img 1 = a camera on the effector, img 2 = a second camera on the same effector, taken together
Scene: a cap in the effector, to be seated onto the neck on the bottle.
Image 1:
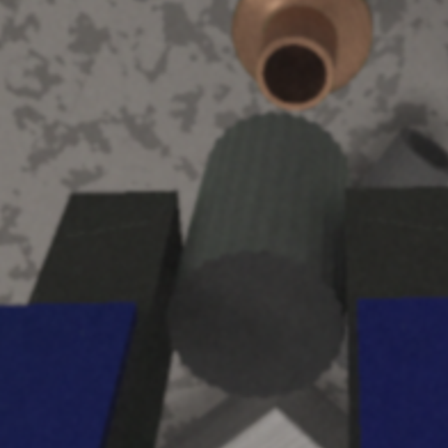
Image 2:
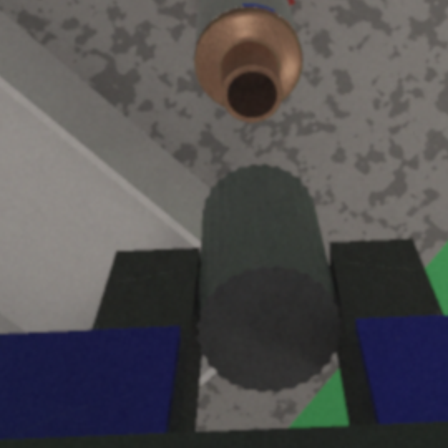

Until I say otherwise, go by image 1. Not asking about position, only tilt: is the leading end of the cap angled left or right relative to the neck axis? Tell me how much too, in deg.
1° left

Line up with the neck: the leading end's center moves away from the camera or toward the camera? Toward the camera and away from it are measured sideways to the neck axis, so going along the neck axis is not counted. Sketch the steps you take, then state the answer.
Image 1: leading end at (277, 176), neck at (294, 74)
Image 2: leading end at (259, 216), neck at (252, 94)
Let g be the gap along the axis, d the offset away from image 1's camera, and s the offset to the right in image 1
s ≈ 0.1 mm
In image 1 it looks 13.2 mm out along the axis: 0.39 g + 0.92 d = 13.2
In image 2 it looks 19.9 mm out along the axis: 0.39 g - 0.89 d - 0.22 s = 19.9
Solving: g = 42.6 mm, d = -3.7 mm
Answer: Away

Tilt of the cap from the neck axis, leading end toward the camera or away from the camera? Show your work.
If it were straight, the cap would be seen about 28° from end-on
It's seen about 31° from end-on
Its tail end leans 31 - 28 = 3° away from the camera, so its leading end points toward the camera
Answer: Toward
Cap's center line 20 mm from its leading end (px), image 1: (264, 268)
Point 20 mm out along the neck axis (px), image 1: (285, 125)
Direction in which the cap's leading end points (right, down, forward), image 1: [0.03, -0.39, 0.92]
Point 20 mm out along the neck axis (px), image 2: (256, 135)
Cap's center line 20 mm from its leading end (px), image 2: (265, 285)
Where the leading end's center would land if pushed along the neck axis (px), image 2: (249, 110)
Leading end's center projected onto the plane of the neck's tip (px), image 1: (298, 54)

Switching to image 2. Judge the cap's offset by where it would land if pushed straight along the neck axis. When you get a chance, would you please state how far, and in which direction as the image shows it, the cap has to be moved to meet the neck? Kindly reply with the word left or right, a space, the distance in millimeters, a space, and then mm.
right 0.9 mm

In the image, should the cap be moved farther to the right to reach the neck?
Yes
